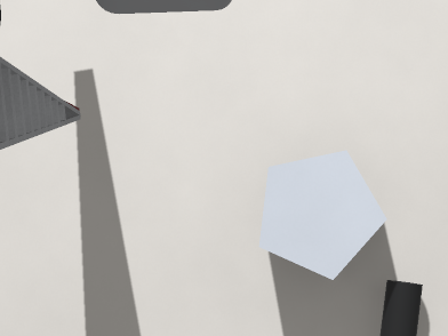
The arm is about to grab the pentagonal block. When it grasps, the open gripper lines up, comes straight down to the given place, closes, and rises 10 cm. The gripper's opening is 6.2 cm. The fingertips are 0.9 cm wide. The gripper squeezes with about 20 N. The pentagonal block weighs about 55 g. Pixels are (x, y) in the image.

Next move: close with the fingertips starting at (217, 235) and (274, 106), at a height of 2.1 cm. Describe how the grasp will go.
The fingers miss it, and close on air.
